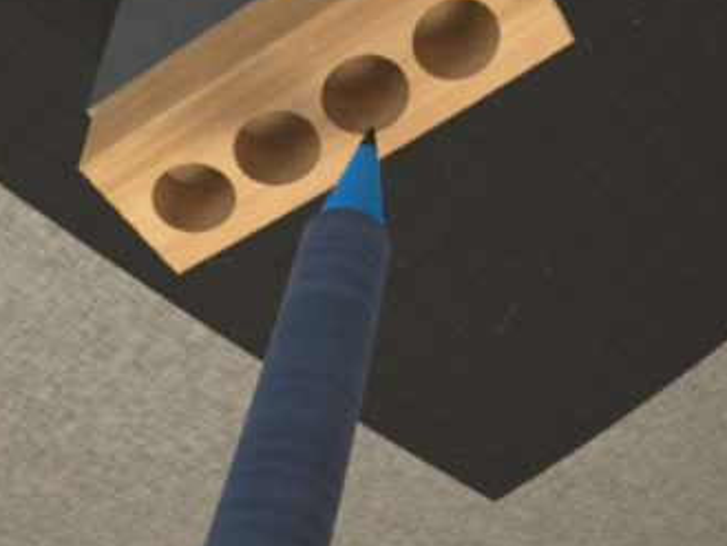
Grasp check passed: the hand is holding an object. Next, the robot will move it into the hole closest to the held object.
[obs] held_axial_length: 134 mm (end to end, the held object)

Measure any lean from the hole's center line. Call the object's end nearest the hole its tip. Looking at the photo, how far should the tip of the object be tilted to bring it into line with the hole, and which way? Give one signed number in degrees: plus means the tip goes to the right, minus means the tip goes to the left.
-16°

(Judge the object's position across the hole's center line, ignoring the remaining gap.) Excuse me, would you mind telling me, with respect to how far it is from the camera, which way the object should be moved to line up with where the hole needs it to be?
Nearer the camera

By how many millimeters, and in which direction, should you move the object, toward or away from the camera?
8.1 mm toward the camera
